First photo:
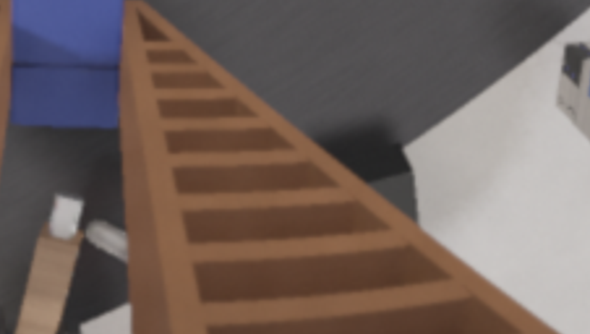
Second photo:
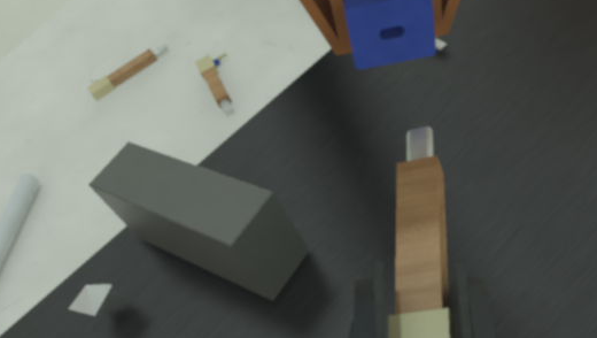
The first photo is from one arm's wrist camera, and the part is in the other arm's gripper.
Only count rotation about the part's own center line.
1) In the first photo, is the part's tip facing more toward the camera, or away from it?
toward
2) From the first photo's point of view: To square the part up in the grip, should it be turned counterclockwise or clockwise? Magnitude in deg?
19 deg counterclockwise
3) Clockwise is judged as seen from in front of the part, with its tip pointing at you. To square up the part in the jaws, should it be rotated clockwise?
no
